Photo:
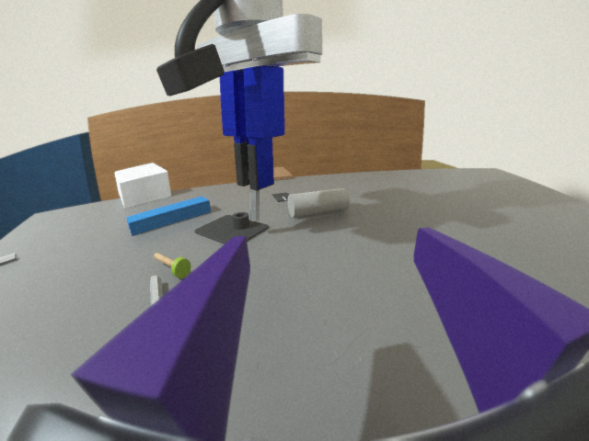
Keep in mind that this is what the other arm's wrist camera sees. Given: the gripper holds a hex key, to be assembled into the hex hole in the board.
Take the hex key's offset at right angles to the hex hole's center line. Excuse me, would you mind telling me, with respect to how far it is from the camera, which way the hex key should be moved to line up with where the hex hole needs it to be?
Farther from the camera
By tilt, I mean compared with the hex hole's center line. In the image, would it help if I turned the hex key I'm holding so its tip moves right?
Yes
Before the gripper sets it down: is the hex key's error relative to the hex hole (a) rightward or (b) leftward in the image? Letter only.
a
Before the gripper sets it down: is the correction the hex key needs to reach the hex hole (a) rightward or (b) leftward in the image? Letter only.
b
